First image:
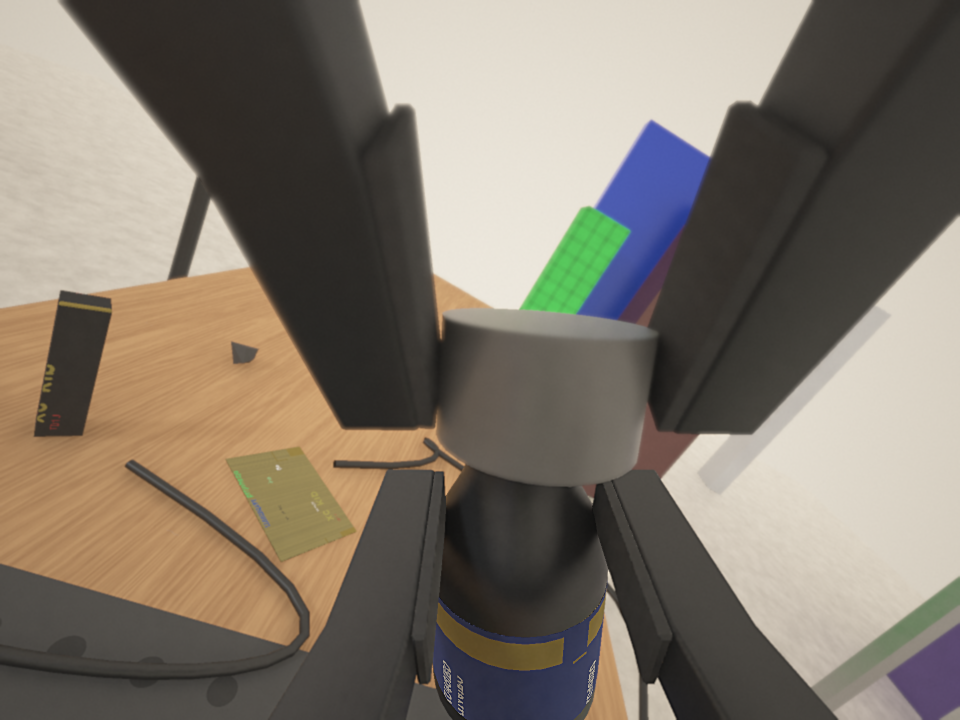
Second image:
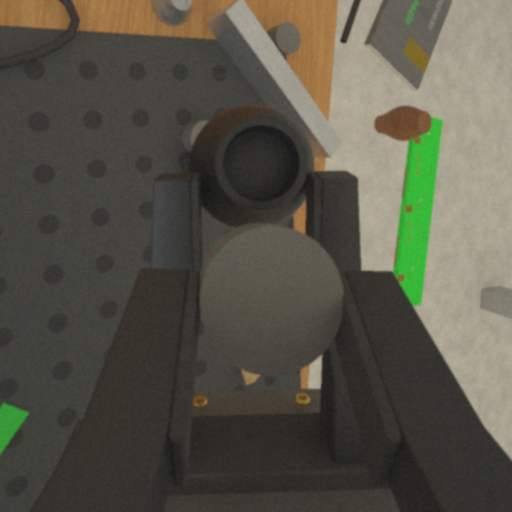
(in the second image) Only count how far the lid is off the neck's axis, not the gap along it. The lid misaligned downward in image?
Yes

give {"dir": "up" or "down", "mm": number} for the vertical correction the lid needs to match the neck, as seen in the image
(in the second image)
{"dir": "up", "mm": 23.7}

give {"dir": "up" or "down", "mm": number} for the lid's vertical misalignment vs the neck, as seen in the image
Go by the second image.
{"dir": "down", "mm": 23.7}

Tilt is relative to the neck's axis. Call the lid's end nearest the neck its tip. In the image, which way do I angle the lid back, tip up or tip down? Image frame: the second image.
Tip up

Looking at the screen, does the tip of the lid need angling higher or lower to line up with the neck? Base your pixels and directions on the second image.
Higher

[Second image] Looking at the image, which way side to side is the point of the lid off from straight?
Left

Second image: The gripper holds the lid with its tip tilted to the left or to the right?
The tip is tilted to the left.
